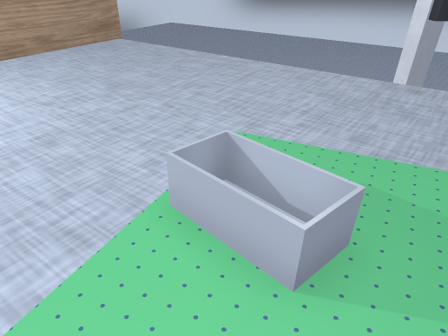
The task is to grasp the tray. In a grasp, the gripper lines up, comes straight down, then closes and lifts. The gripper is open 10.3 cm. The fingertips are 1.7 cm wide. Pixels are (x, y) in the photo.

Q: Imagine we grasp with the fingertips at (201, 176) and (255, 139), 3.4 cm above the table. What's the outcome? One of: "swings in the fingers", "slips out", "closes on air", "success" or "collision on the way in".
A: success
